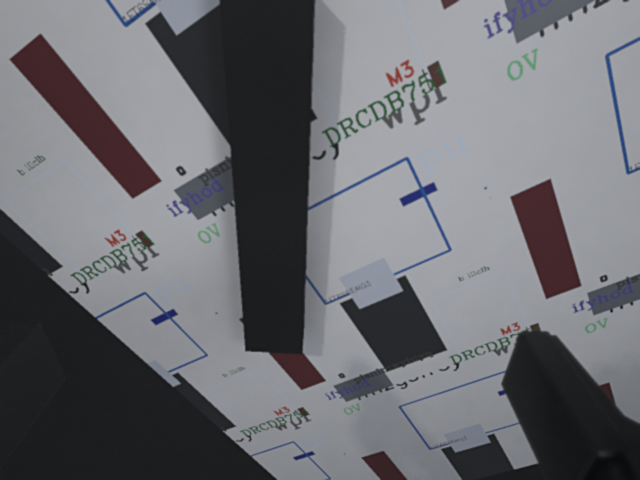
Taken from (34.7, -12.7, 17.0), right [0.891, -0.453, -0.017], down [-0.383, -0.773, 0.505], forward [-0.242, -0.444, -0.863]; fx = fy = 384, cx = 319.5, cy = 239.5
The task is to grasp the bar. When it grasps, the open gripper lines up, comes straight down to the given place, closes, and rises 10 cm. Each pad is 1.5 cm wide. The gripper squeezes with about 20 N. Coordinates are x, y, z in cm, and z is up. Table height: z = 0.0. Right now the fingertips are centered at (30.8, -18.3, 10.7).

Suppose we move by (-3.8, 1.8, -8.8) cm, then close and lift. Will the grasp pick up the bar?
No
